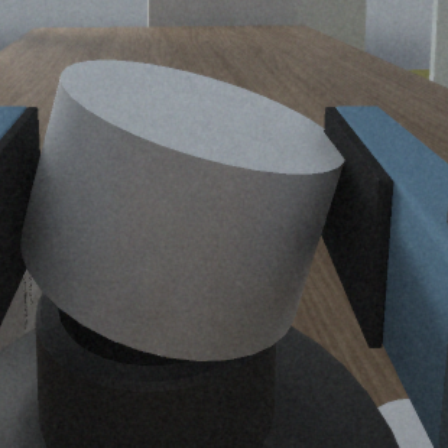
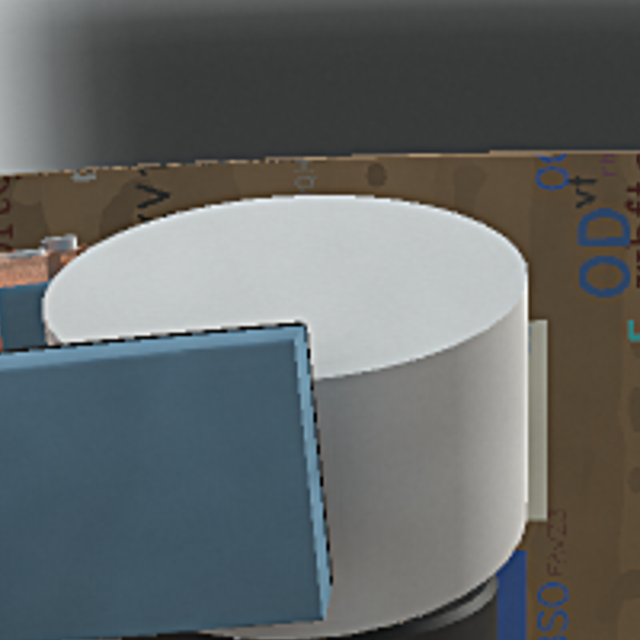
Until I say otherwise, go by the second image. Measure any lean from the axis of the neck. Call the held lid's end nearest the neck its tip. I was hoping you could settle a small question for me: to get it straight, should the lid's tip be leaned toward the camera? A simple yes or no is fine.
Yes
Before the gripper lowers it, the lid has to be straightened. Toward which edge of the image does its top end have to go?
Right
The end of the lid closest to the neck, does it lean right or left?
It leans right.
